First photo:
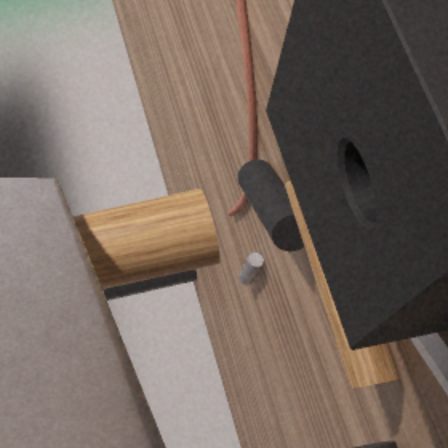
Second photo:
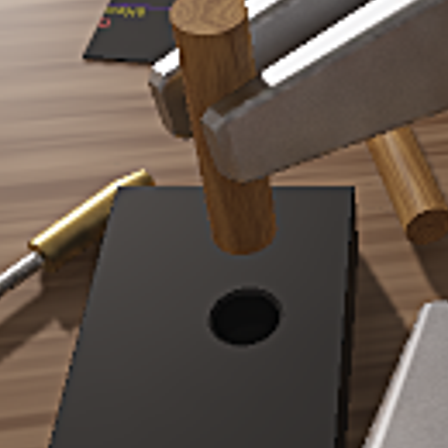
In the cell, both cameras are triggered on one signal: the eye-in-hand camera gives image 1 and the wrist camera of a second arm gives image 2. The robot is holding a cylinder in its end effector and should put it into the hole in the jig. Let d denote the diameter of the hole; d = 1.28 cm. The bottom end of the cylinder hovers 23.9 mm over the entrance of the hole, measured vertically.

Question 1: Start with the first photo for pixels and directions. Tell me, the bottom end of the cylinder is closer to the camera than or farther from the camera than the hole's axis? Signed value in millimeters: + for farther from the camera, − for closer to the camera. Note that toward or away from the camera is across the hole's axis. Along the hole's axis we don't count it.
-2.0

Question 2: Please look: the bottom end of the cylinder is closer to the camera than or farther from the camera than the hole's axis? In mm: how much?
closer, 2.0 mm

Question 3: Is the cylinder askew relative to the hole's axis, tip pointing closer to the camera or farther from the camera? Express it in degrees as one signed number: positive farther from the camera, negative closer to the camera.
0.0
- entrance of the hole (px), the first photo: (355, 183)
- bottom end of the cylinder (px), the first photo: (209, 225)
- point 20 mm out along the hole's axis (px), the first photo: (229, 210)
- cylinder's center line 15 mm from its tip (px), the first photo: (114, 246)
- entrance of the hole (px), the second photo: (246, 316)
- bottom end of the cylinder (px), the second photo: (244, 230)
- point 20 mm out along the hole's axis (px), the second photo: (234, 250)
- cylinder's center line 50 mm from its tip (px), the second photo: (210, 19)
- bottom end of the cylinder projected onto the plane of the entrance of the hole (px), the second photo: (257, 310)
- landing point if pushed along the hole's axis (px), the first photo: (362, 192)

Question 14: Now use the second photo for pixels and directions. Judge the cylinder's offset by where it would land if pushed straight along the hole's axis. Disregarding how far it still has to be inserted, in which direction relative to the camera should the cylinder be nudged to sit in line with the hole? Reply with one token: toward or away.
toward
